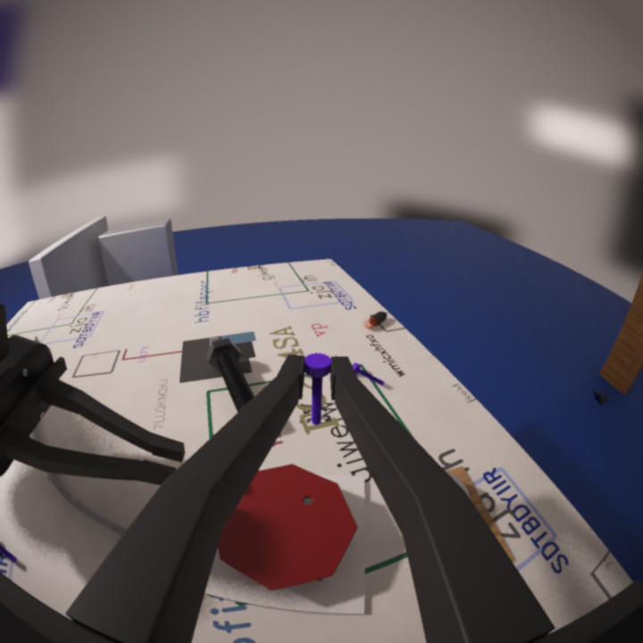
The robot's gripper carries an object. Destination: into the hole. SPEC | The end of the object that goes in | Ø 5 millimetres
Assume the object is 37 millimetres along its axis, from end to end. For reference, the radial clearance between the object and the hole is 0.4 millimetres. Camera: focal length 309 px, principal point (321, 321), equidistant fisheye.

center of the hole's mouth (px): (308, 500)
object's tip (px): (316, 421)
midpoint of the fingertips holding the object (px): (317, 367)
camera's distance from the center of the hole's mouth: 19.8 cm
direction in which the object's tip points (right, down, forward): [-0.03, 0.89, 0.45]
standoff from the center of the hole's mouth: 60 mm
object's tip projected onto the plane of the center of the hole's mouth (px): (314, 482)

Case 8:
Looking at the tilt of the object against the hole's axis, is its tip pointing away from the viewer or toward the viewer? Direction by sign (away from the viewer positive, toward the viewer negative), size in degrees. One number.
-3

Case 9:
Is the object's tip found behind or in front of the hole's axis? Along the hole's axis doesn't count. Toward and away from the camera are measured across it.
behind

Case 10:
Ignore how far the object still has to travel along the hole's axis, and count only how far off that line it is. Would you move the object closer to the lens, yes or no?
Yes

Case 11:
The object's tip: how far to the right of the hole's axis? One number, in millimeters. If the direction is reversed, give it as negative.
4

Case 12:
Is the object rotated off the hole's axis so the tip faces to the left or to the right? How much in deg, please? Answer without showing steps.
0°
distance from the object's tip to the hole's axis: 14 mm
